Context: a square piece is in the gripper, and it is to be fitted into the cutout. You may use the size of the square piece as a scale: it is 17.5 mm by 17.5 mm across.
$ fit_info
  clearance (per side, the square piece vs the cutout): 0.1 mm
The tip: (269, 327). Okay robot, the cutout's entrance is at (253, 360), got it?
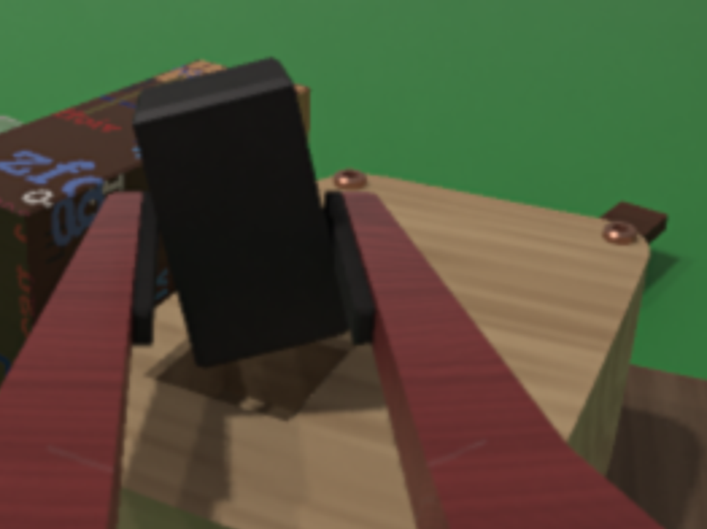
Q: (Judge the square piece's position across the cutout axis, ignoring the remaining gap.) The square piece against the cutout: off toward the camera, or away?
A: toward the camera

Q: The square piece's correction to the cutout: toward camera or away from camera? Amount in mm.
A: Away from camera, 2.8 mm.

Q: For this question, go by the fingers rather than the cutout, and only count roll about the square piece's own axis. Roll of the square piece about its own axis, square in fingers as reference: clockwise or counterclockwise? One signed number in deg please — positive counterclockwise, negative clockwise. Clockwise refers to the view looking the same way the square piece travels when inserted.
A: +1

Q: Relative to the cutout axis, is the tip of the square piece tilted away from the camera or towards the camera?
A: Towards

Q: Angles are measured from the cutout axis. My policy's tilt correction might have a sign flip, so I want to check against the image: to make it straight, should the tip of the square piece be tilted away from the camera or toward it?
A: The tip should be tilted away from the camera.

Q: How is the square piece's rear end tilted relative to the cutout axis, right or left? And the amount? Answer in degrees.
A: Left, 14 deg

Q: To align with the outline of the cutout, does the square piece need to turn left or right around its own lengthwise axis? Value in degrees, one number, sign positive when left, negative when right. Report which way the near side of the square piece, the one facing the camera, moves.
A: +33

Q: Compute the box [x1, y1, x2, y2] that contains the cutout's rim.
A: [152, 311, 350, 416]

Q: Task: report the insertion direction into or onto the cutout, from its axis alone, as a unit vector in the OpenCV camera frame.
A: [0.00, 0.97, 0.26]

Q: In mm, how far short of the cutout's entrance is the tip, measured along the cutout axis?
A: 6.4 mm

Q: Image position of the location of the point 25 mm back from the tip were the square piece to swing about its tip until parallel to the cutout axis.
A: (275, 128)

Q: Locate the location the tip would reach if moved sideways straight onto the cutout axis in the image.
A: (254, 315)

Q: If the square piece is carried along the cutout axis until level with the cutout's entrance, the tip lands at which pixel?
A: (267, 372)
